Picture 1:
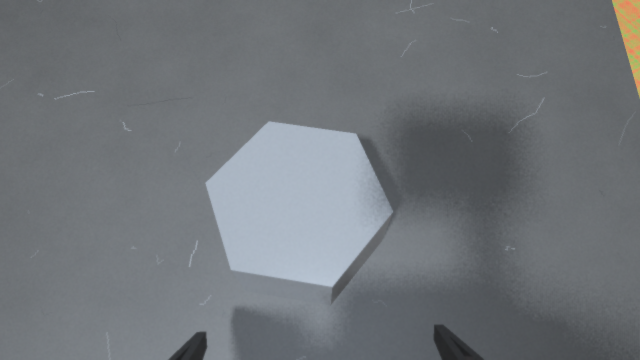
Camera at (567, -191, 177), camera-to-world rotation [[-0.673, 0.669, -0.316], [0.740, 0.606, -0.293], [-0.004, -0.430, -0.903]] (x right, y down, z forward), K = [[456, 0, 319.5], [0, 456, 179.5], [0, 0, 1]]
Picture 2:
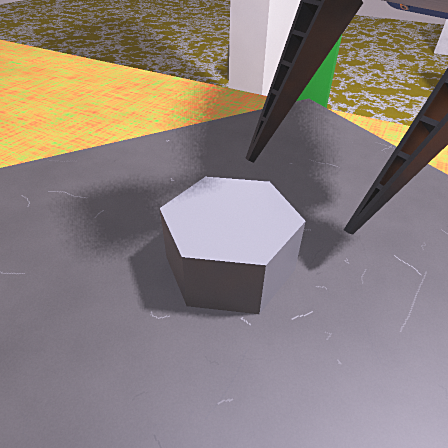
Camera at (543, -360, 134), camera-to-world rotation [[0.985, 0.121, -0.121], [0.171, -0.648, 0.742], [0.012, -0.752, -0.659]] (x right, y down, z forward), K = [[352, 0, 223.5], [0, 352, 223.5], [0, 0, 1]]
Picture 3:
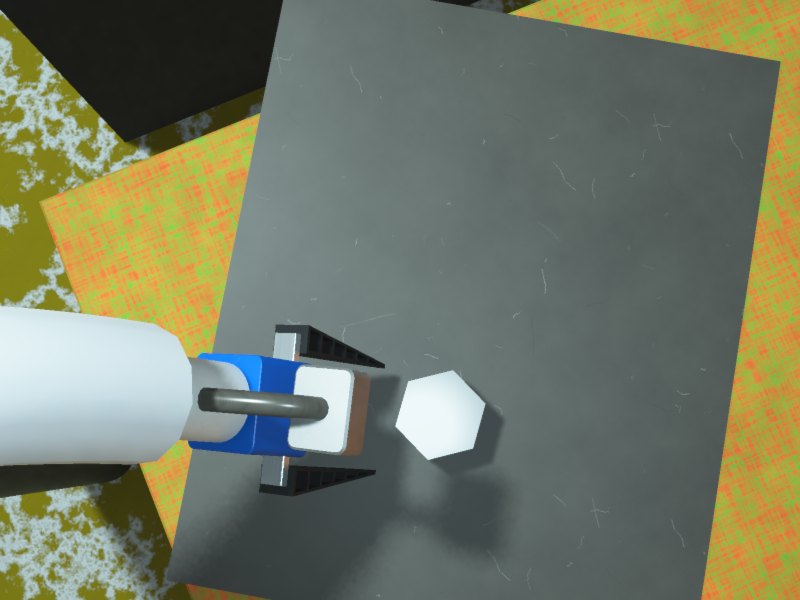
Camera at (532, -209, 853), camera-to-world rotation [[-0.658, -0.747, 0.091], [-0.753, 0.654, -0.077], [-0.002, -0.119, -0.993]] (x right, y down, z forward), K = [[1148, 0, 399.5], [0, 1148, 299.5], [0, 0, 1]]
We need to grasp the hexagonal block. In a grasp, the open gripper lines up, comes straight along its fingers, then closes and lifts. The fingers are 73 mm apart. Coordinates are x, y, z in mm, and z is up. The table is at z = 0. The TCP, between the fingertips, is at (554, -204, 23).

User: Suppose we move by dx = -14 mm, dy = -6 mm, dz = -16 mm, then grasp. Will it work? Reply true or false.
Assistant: false

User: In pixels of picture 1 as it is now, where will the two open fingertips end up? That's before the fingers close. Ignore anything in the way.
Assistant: (234, 302) and (433, 296)

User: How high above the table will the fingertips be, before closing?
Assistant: 7 mm

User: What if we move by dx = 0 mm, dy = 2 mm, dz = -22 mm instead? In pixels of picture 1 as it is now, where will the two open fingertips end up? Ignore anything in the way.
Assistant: (224, 350) and (425, 343)
